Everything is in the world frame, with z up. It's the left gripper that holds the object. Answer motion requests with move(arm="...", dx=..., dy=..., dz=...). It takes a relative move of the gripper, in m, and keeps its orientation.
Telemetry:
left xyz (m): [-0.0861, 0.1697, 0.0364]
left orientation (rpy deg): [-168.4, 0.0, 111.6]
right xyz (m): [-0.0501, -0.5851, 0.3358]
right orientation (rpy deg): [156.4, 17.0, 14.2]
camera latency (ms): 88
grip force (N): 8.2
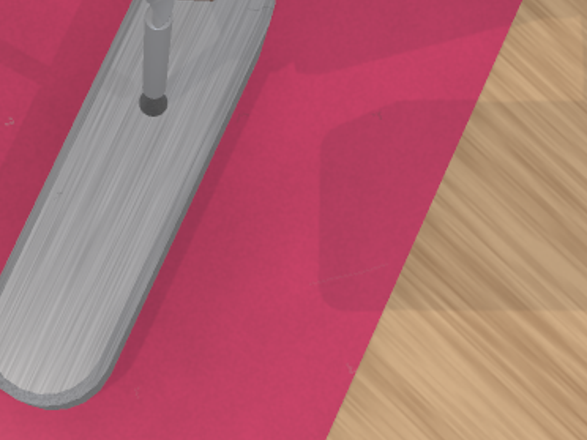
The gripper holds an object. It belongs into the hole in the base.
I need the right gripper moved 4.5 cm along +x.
move(arm="right", dx=0.0450, dy=0.0000, dz=0.0000)

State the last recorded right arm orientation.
[156.4, 17.0, 14.2]
